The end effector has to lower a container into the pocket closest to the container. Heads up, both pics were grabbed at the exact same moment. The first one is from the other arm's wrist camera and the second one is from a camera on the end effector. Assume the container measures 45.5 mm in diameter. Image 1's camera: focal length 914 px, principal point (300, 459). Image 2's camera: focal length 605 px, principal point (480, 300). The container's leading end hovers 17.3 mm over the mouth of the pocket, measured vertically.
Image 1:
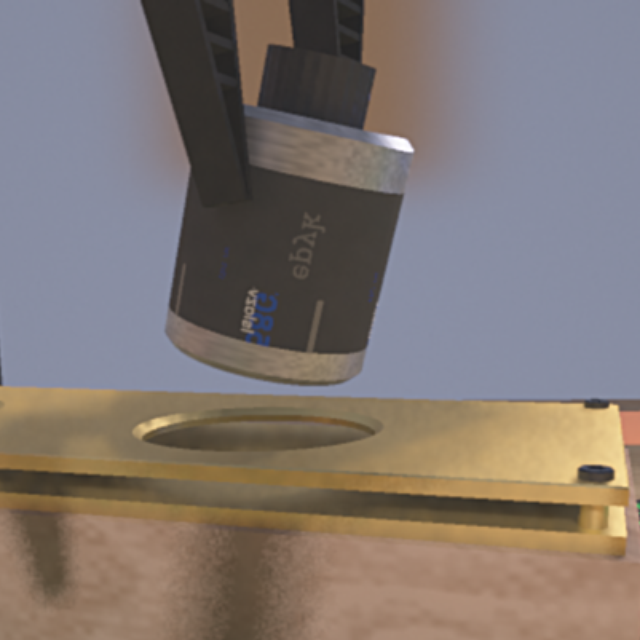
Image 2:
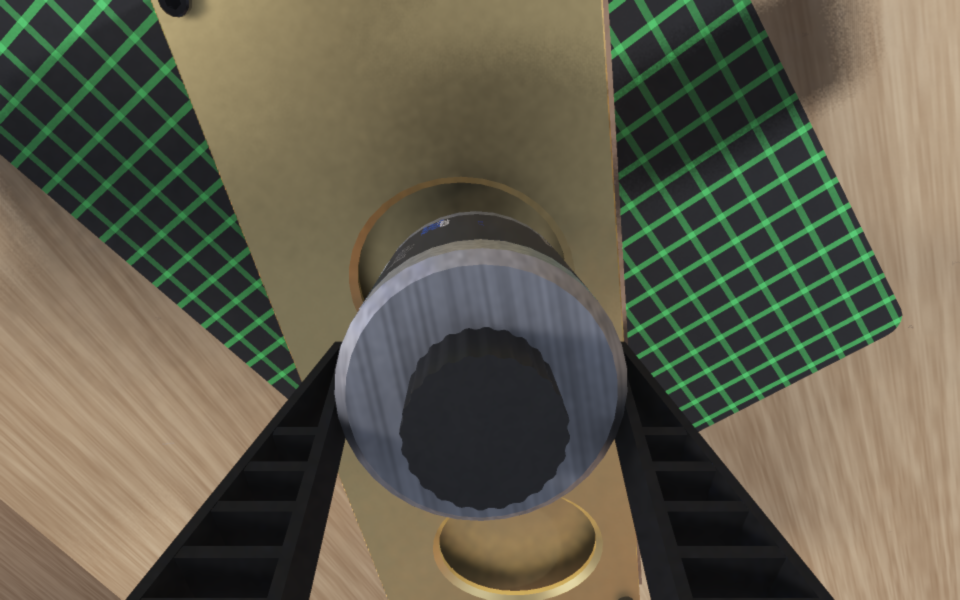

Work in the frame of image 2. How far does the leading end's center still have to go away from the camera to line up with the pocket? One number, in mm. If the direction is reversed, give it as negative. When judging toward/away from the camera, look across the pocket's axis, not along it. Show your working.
Image 2: leading end at (475, 307), pocket at (462, 285)
Image 1: leading end at (262, 355), pocket at (258, 426)
Let g be the gap along the axis, d the offset away from image 2's camera, and s the offset to the right in image 2
s ≈ 3.5 mm
In image 2 it looks 4.9 mm out along the axis: 0.48 g + 0.88 d - 0.02 s = 4.9
In image 1 it looks 16.1 mm out along the axis: 0.98 g + 0.09 d - 0.15 s = 16.1
Solving: g = 17.3 mm, d = -3.8 mm
Answer: 3.8

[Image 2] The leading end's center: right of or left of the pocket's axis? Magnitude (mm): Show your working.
Leading end at (475, 307), pocket at (462, 285)
Gap along the axis ≈ 17.3 mm
Pushed straight in, it lands at (476, 273)
Its miss has a component of 13.5 px right
Scale that way ≈ 3.83 px/mm
Offset = 13.5 / 3.83 = 3.5 mm
Answer: right, 3.5 mm

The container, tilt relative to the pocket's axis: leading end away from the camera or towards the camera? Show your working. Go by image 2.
If it were straight, the container would be seen about 31° from end-on
It's seen about 15° from end-on
Its rear end leans 31 - 15 = 16° towards the camera, so its leading end points away from the camera
Answer: away

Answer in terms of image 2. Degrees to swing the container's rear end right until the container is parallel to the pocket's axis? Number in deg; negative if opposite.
-1
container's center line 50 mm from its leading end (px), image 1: (308, 127)
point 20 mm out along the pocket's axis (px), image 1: (256, 341)
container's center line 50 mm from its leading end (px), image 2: (481, 393)
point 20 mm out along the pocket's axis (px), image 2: (459, 326)
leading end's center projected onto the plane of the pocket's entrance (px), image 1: (264, 430)

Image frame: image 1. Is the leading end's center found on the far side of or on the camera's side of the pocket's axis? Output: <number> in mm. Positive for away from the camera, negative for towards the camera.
-5.0
